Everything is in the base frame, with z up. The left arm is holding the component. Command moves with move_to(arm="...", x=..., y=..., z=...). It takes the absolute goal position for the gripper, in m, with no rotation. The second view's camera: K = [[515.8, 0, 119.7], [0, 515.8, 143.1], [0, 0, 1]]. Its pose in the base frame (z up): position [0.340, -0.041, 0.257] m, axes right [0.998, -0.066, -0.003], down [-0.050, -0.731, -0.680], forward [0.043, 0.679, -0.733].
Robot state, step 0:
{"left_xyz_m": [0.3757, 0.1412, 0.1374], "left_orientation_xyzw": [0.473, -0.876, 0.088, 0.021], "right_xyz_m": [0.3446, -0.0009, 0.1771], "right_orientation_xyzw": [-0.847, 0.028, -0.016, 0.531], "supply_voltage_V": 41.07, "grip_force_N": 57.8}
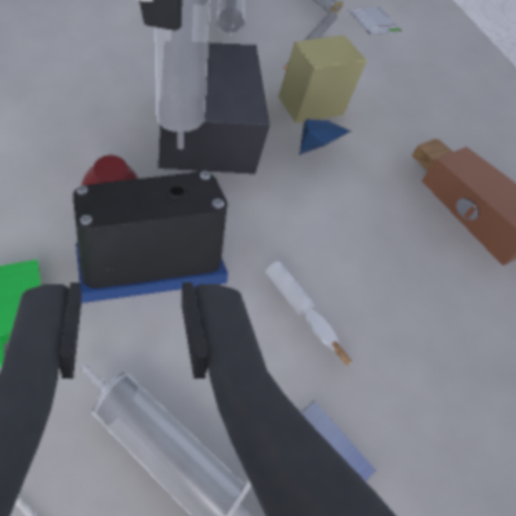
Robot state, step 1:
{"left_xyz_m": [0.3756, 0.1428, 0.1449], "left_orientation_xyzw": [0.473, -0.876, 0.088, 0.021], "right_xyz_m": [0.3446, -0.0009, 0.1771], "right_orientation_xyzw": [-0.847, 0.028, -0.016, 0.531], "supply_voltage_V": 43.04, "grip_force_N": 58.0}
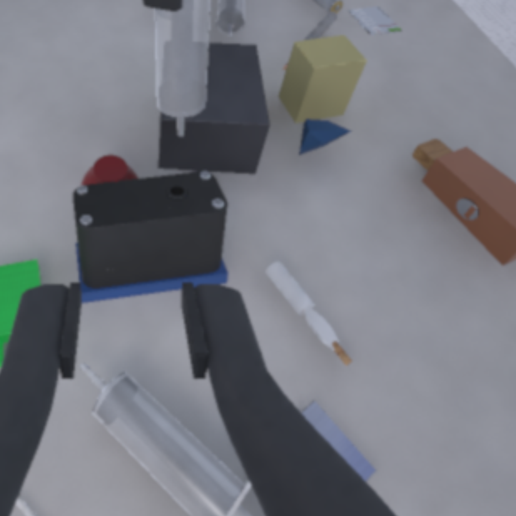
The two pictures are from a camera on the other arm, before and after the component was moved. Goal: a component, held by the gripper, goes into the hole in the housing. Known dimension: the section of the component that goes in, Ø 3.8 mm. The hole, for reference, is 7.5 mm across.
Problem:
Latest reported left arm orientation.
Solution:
[0.473, -0.876, 0.088, 0.021]
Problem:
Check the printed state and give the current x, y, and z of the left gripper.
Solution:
[0.3756, 0.1428, 0.1449]
